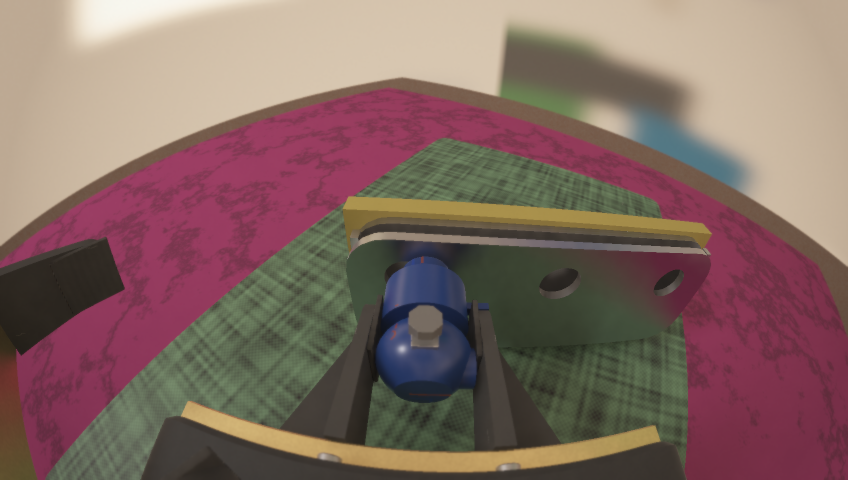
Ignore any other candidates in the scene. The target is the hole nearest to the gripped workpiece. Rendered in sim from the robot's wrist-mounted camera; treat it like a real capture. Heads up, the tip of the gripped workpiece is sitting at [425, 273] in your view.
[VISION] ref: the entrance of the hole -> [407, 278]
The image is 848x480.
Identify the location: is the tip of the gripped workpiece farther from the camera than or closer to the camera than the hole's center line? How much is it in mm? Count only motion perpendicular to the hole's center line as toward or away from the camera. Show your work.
Tip at [425, 273], hole at [407, 278]
Gap along the axis ≈ 0.4 mm
Pushed straight in, it lands at [425, 272]
Its miss has a component of 7.6 px closer to the camera
Scale that way ≈ 1.99 px/mm
Offset = 7.6 / 1.99 = 3.8 mm
=> 3.8 mm closer
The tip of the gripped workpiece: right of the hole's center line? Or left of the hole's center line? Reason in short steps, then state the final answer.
Tip at [425, 273], hole at [407, 278]
Gap along the axis ≈ 0.4 mm
Pushed straight in, it lands at [425, 272]
Its miss has a component of 17.6 px right
Scale that way ≈ 2.84 px/mm
Offset = 17.6 / 2.84 = 6.2 mm
=> Right
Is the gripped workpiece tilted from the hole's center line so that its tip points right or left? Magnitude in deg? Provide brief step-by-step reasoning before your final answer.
Tip at [425, 273]
30 mm back along its center line: [424, 347]
If it were straight, that would be at [421, 347]
The difference has a component of 2.8 px right
At about 3.54 px/mm, that's 2.8 / 3.54 = 0.8 mm
Its back end leans asin(0.8 / 30) = 2° that way, so its tip points left
=> 2 deg left
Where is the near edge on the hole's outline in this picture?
[408, 261]
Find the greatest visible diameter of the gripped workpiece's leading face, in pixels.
45
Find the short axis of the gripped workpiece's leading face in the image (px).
32
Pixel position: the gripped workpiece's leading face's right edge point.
[448, 275]
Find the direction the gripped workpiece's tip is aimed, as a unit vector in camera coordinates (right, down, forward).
[0.00, -0.60, 0.80]
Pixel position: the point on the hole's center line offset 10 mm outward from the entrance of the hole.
[405, 300]
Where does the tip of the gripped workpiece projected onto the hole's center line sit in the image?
[407, 279]
